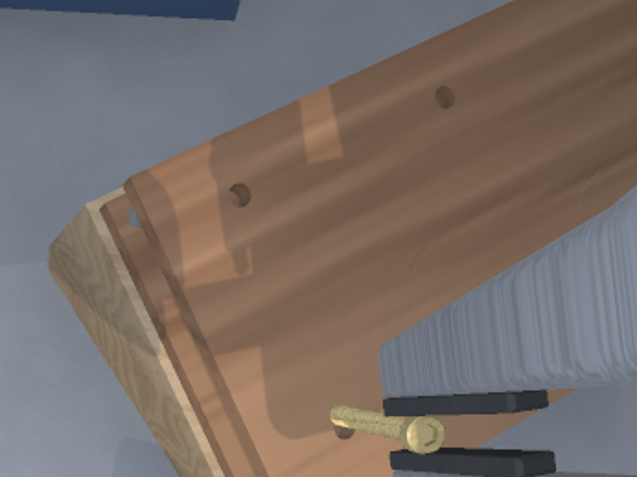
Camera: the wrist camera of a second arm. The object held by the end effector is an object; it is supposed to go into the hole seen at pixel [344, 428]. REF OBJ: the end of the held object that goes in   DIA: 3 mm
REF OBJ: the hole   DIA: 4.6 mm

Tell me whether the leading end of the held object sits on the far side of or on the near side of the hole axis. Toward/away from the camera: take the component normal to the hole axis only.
near side
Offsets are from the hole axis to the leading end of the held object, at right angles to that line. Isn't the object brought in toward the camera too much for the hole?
Yes
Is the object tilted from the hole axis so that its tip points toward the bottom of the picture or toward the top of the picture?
up
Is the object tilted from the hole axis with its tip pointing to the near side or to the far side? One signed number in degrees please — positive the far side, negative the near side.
10
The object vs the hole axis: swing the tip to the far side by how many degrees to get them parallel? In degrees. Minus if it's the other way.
-10
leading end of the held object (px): [339, 415]
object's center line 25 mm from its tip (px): [423, 434]
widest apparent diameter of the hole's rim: 23 px
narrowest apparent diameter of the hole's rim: 21 px
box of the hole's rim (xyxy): [334, 416, 355, 439]
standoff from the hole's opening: 33.6 mm
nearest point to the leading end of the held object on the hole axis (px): [469, 427]
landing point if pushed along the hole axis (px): [239, 418]
